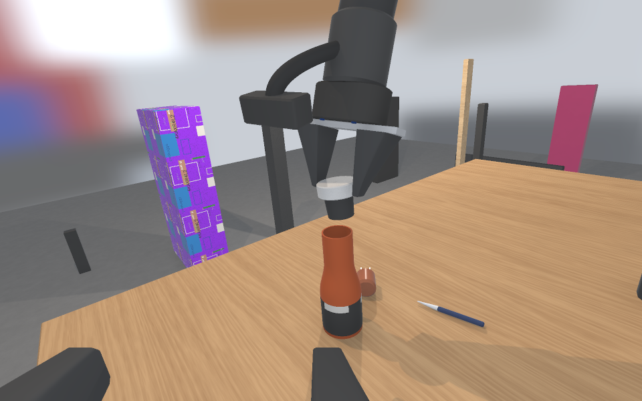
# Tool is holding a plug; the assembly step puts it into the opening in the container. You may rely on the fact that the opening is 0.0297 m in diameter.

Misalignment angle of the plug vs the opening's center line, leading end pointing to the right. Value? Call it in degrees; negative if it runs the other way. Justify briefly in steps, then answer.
Leading end at [341, 215]
30 mm back along its center line: [337, 187]
If it were straight, that would be at [339, 187]
The difference has a component of 2.5 px to the left
At about 1.02 px/mm, that's 2.5 / 1.02 = 2.5 mm
Its top leans asin(2.5 / 30) = 5° that way, so its leading end points to the right
=> 5
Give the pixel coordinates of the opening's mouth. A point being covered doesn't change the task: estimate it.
[336, 231]
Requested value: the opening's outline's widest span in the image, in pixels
28
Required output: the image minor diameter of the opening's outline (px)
12
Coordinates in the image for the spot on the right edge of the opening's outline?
[351, 230]
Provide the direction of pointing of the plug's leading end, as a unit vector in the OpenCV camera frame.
[0.15, 0.94, 0.30]
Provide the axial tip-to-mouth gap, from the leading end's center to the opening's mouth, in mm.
20.6
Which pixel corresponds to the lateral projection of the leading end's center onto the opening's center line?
[335, 213]
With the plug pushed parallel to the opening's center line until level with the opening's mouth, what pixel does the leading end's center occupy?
[342, 233]
